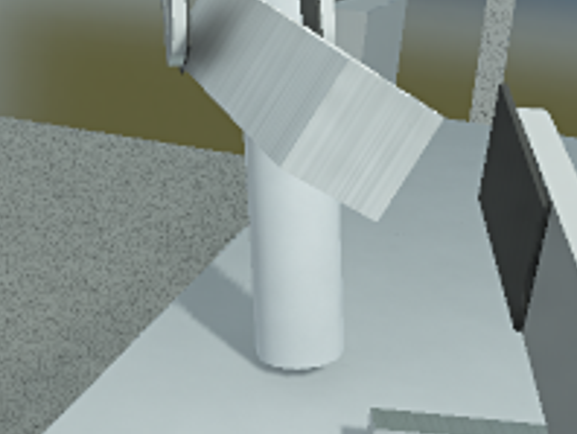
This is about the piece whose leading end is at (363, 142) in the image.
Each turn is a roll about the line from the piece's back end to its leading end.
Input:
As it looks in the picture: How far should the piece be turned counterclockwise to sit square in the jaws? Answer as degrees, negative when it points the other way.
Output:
+30

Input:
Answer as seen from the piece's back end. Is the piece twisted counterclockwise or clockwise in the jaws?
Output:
counterclockwise

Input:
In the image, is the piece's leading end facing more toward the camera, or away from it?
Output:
toward

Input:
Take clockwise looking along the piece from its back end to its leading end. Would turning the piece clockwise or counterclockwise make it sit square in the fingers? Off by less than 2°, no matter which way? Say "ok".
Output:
clockwise
